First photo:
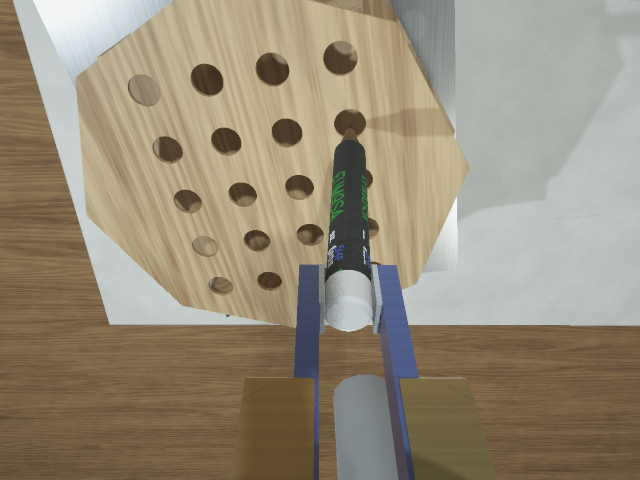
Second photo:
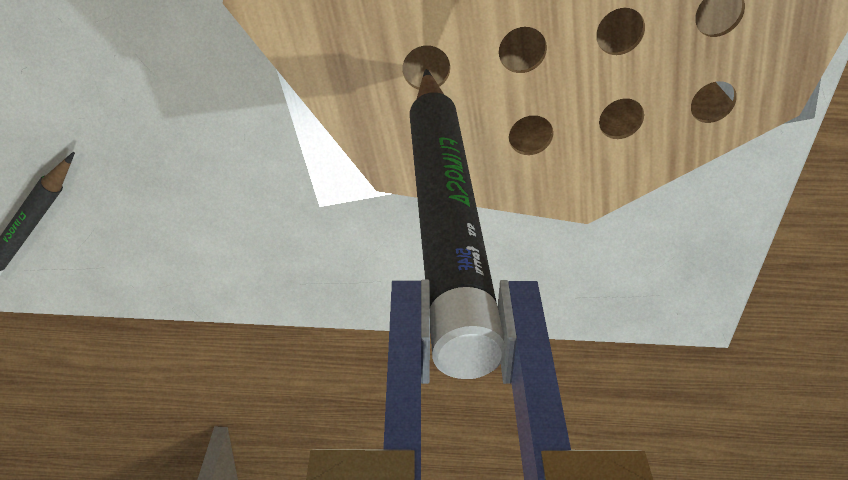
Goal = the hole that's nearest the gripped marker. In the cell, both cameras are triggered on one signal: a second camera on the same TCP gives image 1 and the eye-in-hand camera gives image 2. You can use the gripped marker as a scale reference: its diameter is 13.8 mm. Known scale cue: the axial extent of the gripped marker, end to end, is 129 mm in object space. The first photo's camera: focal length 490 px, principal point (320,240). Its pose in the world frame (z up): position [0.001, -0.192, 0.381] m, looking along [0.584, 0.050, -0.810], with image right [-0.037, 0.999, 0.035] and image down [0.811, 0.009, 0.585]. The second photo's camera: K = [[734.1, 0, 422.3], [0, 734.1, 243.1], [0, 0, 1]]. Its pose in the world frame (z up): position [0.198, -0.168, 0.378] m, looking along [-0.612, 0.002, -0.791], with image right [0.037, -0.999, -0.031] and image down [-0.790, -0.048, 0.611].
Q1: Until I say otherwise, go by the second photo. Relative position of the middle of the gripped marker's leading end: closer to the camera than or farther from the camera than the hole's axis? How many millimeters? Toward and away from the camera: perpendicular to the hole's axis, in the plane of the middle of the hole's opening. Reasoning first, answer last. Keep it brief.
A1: The second photo: leading end at (426,71), hole at (426,68)
The first photo: leading end at (350,125), hole at (350,124)
Let g be the gap along the axis, d the offset away from the second photo's camera, and s the offset to the right in the second photo
s ≈ -0.1 mm
In the second photo it looks 0.8 mm out along the axis: 0.4 g + 0.92 d = 0.8
In the first photo it looks 0.6 mm out along the axis: 0.4 g - 0.91 d + 0.1 s = 0.6
Solving: g = 1.8 mm, d = 0.1 mm
=> farther, 0.1 mm
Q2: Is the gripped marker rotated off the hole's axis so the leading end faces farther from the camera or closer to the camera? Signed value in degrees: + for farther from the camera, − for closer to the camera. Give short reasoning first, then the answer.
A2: Leading end at (426,71)
50 mm back along its center line: (437,146)
If it were straight, that would be at (437,146)
The difference has a component of 0.0 px farther from the camera
At about 3.23 px/mm, that's 0.0 / 3.23 = 0.0 mm
Its back end leans asin(0.0 / 50) = 0° that way
=> 0
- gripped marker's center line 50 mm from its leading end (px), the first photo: (349,176)
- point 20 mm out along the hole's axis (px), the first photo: (349,142)
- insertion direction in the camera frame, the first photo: [0.05, -0.60, 0.80]
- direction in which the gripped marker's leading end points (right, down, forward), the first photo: [0.05, -0.60, 0.80]
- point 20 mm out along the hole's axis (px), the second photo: (430,95)
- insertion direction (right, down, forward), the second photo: [-0.06, -0.60, 0.80]
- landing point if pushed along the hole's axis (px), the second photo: (426,68)
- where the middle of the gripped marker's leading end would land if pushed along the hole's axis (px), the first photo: (350,124)
